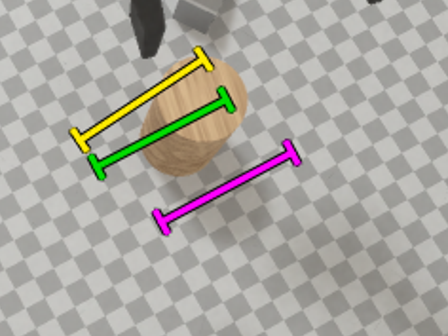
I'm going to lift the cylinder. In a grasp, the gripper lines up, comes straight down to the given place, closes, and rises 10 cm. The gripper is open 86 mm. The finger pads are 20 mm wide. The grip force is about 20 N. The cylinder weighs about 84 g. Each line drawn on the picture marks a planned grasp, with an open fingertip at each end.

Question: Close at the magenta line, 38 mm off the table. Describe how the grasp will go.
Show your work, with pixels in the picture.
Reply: Open fingertips: [161, 222] and [291, 152]
Way in: clear.
Between the pads: nothing. They close 10 mm to the side of it.
Answer: The fingers miss it, and close on air.
